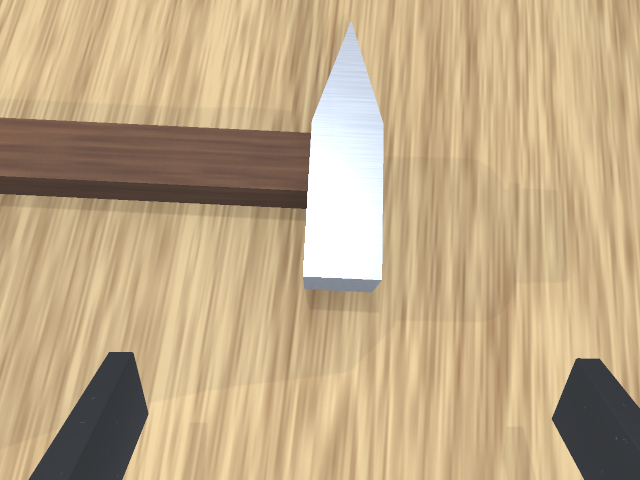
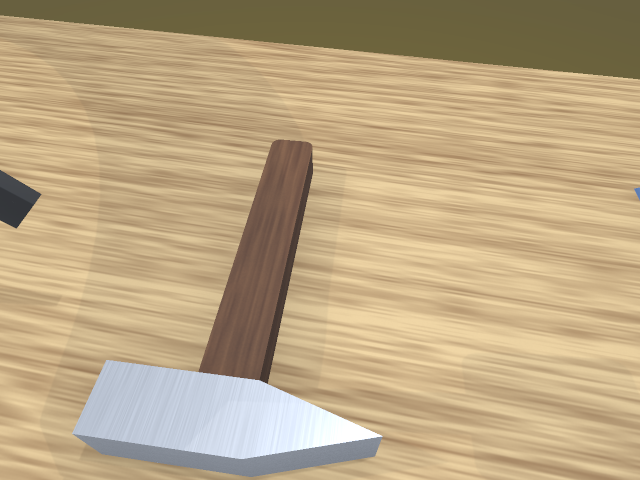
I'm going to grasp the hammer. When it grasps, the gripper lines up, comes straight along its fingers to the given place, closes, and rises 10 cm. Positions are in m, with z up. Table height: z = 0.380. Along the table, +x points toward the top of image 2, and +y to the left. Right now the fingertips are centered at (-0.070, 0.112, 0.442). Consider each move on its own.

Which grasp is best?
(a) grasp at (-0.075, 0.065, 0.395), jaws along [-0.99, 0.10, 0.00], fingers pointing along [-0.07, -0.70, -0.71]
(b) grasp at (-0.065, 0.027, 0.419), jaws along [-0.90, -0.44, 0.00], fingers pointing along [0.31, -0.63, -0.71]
(a)

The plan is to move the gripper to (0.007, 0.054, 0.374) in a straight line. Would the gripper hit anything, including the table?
Yes

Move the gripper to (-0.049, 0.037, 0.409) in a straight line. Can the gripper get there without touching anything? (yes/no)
yes
